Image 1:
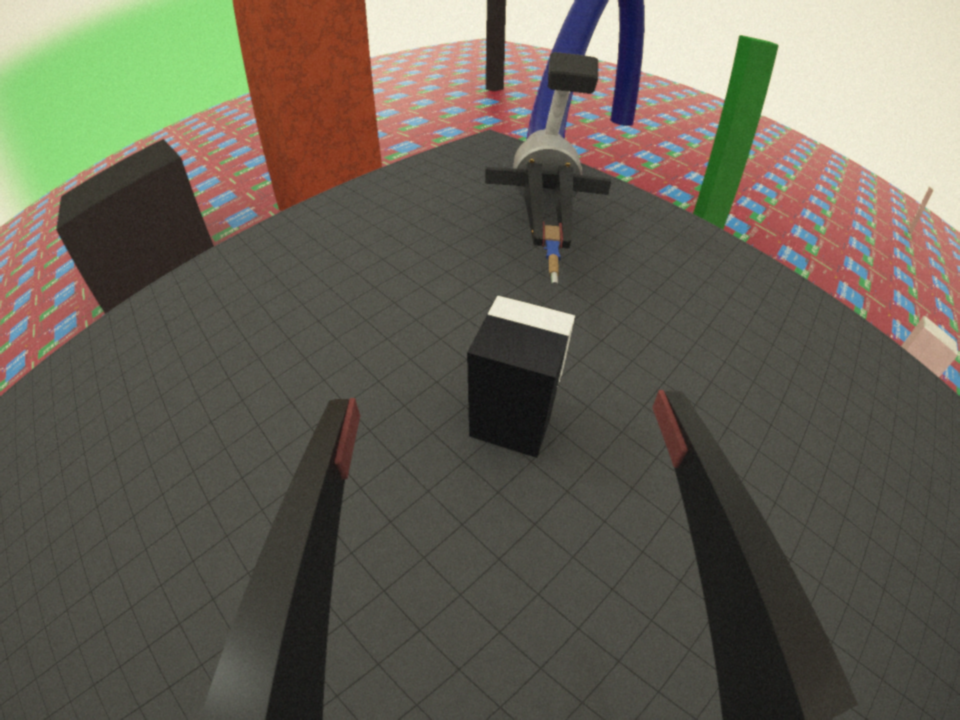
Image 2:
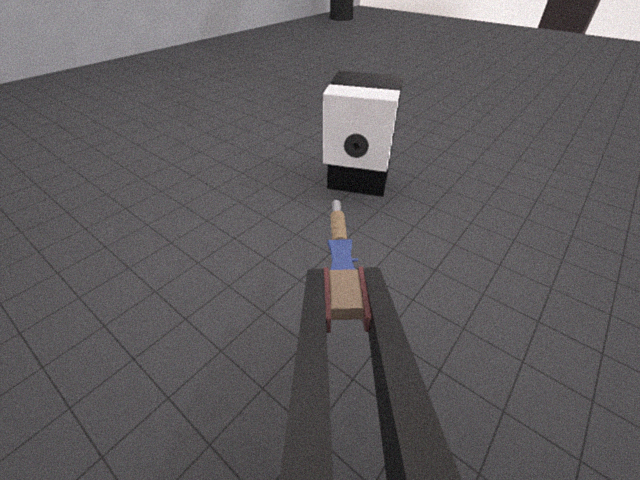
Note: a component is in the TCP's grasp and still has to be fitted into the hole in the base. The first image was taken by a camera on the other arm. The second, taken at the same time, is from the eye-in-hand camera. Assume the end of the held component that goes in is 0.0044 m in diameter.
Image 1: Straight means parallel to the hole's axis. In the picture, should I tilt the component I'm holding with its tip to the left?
Yes

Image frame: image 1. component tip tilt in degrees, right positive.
15

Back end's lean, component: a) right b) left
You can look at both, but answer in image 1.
b

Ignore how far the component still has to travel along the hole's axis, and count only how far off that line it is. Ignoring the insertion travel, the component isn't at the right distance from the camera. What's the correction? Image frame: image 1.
Bring it closer to the camera.
